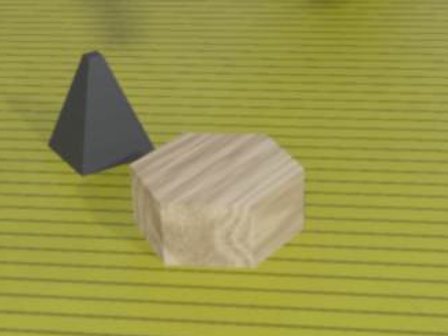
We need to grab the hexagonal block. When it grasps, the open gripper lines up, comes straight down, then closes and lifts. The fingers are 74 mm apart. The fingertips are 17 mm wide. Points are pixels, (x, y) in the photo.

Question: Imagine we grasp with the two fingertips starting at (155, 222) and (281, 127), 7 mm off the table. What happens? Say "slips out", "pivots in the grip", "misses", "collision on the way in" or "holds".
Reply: collision on the way in
